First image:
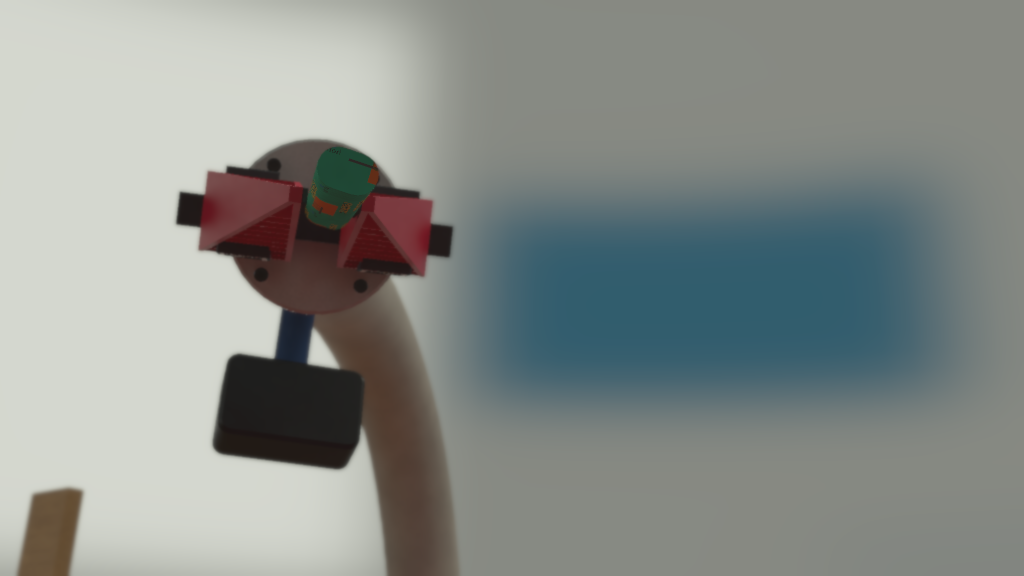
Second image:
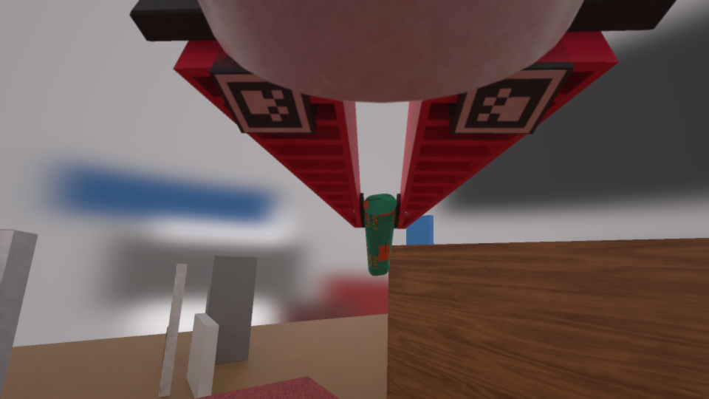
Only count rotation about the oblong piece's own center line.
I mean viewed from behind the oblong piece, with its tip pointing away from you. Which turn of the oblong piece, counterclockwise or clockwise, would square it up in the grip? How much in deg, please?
Clockwise, 11 degrees
